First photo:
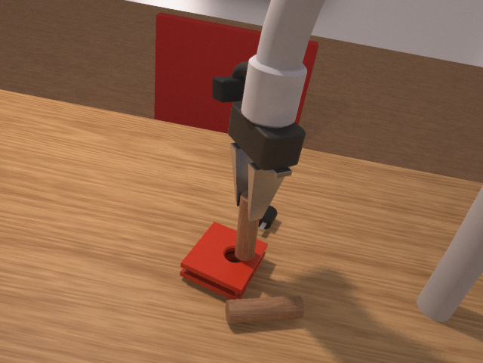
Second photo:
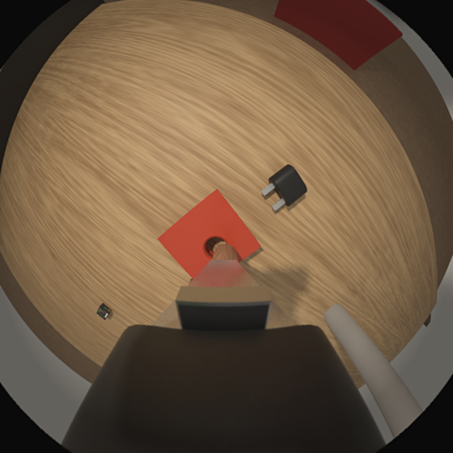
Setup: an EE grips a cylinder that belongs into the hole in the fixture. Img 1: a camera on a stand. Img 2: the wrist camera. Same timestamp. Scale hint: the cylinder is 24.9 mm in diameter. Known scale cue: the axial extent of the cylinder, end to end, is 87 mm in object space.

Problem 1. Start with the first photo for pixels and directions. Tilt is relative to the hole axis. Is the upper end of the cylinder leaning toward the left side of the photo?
Yes
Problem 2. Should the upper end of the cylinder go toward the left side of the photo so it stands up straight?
No
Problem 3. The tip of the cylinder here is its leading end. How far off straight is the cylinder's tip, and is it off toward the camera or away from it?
3°, toward the camera
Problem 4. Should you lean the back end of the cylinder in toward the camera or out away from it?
toward
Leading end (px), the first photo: (244, 253)
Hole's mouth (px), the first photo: (234, 254)
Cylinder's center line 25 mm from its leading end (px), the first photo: (246, 238)
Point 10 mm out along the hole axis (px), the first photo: (235, 248)
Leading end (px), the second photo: (225, 254)
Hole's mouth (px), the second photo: (215, 248)
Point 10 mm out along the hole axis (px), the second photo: (215, 251)
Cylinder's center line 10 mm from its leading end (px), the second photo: (225, 257)
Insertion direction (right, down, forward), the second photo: [0.00, -0.21, 0.98]
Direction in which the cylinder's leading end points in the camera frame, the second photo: [0.02, -0.13, 0.99]
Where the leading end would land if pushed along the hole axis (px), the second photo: (225, 253)
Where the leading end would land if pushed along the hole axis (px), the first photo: (244, 255)
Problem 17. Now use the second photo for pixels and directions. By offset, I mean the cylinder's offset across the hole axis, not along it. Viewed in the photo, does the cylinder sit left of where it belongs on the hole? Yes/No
No
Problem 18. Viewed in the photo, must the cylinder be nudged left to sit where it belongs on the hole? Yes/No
Yes
